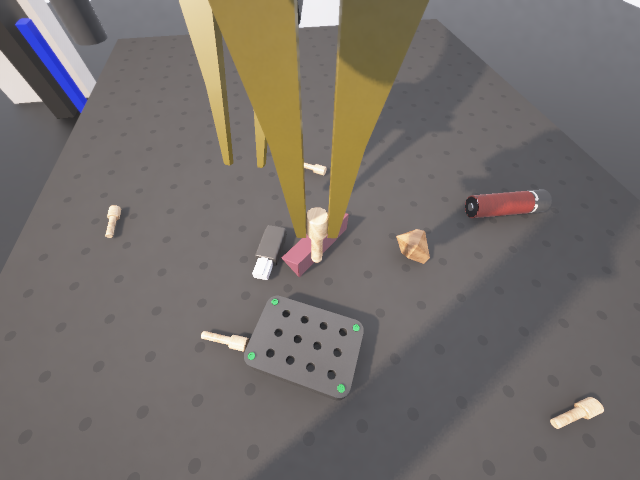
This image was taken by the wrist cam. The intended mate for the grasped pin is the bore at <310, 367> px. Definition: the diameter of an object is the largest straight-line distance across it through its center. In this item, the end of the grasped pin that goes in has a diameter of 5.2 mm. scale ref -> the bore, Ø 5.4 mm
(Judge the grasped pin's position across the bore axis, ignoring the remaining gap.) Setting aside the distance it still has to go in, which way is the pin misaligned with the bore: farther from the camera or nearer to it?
Farther
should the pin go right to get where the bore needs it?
no
